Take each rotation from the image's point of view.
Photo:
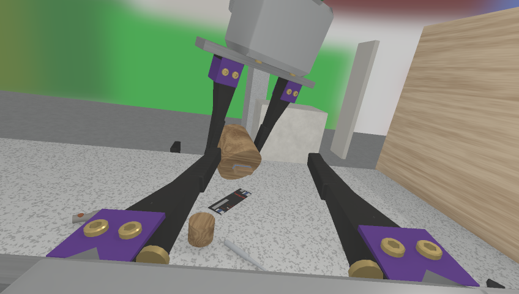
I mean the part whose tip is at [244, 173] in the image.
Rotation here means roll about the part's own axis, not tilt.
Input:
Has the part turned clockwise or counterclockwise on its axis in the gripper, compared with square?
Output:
Clockwise
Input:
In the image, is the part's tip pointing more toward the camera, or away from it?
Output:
Toward
